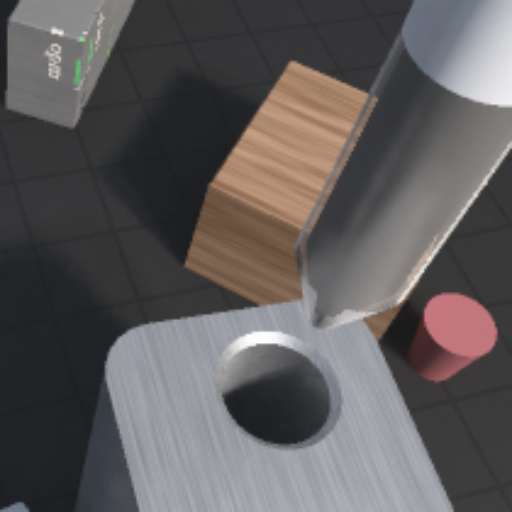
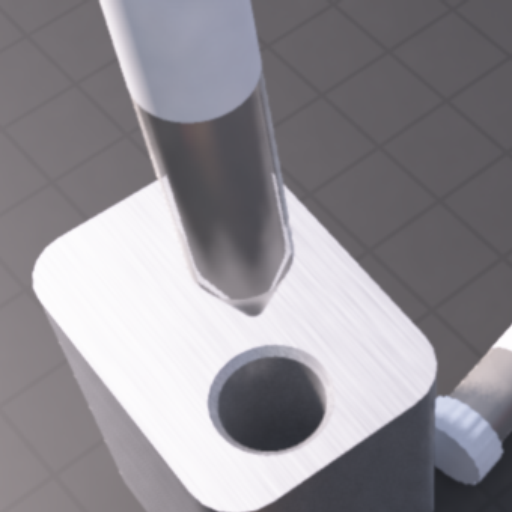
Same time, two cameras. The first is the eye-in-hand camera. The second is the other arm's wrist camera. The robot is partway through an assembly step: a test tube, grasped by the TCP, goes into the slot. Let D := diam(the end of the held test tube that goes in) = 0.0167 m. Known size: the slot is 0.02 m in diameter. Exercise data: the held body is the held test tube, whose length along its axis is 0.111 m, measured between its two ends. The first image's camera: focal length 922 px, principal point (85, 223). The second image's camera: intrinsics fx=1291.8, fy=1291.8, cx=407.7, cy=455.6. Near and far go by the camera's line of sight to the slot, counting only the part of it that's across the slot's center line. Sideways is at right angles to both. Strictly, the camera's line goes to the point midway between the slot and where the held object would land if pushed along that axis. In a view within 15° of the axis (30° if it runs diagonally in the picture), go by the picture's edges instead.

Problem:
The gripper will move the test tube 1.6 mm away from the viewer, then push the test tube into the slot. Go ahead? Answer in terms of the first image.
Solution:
Yes. It's already straight, so go ahead.
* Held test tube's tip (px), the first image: (320, 317)
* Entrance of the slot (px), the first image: (277, 388)
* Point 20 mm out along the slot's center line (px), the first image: (308, 332)
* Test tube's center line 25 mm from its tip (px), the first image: (379, 219)
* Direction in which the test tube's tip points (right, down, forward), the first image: [-0.11, 0.60, 0.79]
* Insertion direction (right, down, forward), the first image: [-0.08, 0.59, 0.80]
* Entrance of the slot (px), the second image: (271, 398)
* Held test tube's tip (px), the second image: (253, 306)
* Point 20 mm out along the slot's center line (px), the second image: (259, 339)
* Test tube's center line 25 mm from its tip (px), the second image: (229, 213)
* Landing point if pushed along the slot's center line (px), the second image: (270, 390)
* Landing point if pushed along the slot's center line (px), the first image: (276, 396)
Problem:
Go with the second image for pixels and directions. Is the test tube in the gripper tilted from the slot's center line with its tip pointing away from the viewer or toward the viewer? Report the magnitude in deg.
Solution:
1° away
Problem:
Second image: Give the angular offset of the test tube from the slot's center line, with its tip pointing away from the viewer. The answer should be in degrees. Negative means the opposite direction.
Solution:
+1
